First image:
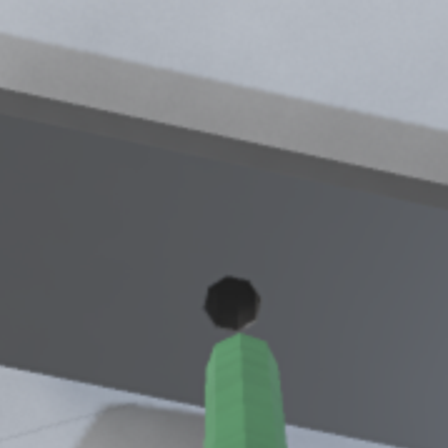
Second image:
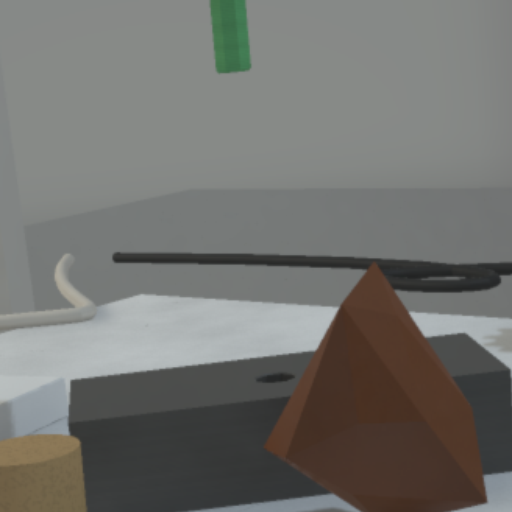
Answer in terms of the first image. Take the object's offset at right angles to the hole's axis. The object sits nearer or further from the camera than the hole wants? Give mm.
Nearer, 14.3 mm.
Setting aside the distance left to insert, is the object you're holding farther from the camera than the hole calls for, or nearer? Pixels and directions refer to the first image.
Nearer
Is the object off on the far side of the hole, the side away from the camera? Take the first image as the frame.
No
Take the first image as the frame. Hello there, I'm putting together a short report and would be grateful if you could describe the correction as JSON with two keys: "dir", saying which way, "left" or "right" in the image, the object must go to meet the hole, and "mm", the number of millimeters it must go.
{"dir": "left", "mm": 1.5}
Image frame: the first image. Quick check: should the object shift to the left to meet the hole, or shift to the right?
It should shift to the left.
